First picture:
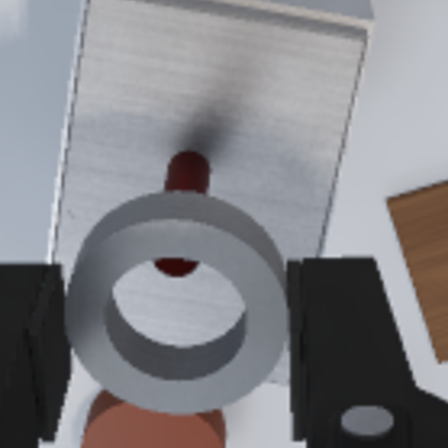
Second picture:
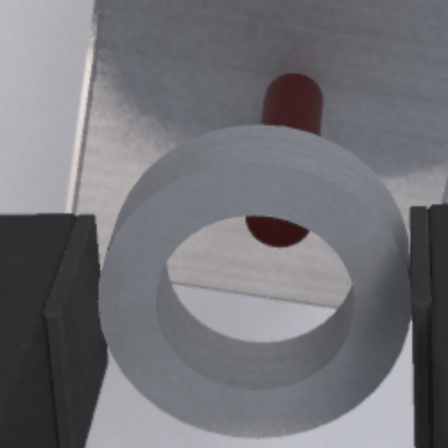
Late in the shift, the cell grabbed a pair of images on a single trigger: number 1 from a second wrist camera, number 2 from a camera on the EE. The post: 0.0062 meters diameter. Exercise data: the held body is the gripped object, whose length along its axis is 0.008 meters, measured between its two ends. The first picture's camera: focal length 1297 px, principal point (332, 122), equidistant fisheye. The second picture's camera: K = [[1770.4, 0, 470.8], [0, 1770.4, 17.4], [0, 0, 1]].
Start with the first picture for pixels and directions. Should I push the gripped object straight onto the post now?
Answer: Yes. It's lined up and straight, so slide it straight on.
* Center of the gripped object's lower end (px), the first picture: (180, 287)
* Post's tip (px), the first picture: (175, 255)
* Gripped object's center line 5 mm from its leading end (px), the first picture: (177, 308)
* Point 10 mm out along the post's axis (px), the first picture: (170, 294)
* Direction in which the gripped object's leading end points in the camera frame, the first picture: [-0.04, -0.37, 0.93]
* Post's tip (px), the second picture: (279, 217)
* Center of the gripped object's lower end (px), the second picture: (261, 259)
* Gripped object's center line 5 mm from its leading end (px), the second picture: (257, 288)
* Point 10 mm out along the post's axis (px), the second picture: (272, 271)
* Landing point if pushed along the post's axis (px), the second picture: (267, 216)
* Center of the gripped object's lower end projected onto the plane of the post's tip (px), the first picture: (184, 256)
